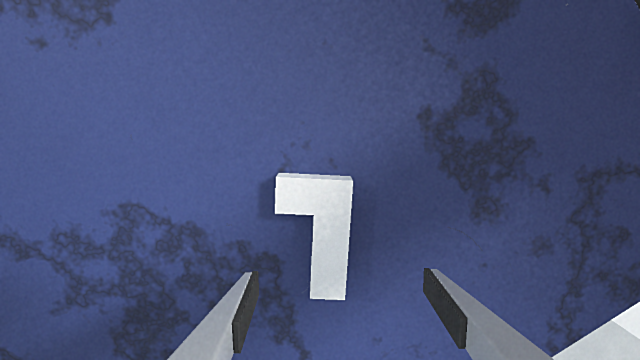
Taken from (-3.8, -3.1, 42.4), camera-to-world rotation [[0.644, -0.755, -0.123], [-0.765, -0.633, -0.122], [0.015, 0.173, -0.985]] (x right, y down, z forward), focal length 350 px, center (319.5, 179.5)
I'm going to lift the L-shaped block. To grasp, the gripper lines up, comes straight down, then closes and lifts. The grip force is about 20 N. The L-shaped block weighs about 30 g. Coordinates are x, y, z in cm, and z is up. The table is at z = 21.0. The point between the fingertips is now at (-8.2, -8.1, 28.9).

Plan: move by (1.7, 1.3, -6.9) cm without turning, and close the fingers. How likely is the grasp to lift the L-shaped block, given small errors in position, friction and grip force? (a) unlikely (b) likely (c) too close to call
c
